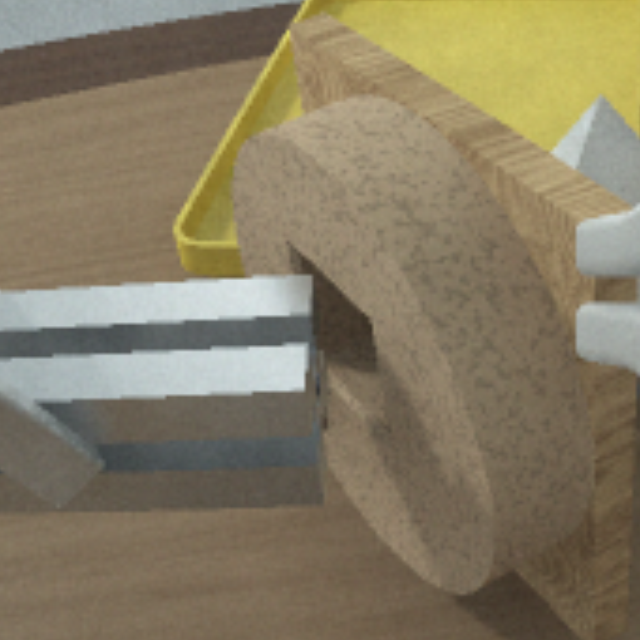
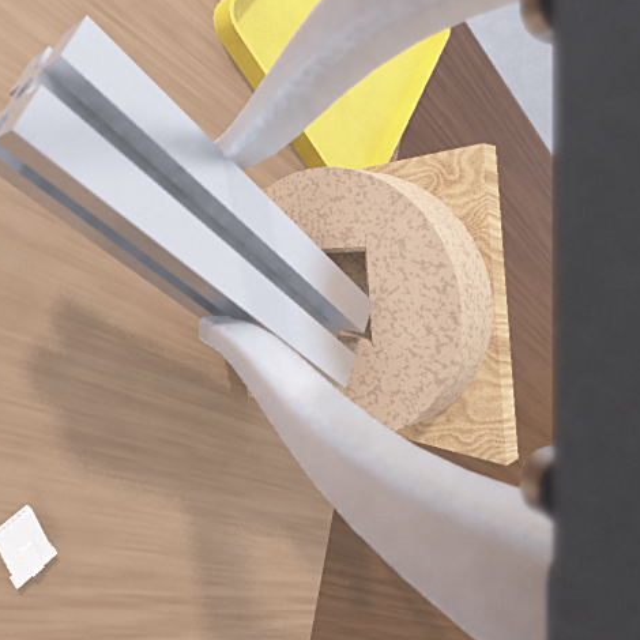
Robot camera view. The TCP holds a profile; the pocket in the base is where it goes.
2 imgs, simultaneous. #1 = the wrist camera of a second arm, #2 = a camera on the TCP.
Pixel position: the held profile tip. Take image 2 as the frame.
(319, 336)
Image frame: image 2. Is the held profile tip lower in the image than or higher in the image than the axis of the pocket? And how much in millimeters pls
Lower, 14.4 mm
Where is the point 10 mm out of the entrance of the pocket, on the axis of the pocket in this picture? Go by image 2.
(308, 295)
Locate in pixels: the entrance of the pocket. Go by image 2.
(325, 294)
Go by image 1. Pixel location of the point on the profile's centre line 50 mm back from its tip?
(58, 400)
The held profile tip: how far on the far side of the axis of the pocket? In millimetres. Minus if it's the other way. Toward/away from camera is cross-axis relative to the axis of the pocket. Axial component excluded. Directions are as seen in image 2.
-2.1
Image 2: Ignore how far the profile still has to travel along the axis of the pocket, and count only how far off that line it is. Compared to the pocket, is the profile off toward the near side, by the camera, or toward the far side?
Toward the near side, 2.1 mm.
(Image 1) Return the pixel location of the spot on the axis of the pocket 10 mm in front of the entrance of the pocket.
(294, 365)
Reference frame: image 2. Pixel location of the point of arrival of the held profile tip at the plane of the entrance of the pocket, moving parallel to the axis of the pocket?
(338, 333)
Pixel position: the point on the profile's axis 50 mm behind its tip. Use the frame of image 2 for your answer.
(230, 263)
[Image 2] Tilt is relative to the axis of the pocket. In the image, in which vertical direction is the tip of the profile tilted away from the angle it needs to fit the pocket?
Down
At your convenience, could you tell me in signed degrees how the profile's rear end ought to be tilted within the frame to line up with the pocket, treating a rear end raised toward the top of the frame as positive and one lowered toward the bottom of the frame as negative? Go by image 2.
-31°
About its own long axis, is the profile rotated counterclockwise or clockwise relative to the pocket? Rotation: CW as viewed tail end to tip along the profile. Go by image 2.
Clockwise
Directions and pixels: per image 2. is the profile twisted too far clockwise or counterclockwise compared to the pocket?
clockwise
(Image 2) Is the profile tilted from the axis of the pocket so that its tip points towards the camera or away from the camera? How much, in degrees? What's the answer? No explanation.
Away, 9 deg
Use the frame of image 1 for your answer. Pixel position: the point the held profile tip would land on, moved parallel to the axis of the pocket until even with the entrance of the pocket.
(371, 364)
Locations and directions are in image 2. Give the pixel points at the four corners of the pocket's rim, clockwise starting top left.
(290, 254), (362, 250), (367, 340), (293, 332)
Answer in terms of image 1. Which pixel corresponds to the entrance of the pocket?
(338, 344)
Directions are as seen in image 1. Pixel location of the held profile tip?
(318, 389)
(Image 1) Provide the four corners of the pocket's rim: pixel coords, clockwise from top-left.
(290, 247), (367, 322), (387, 442), (313, 362)
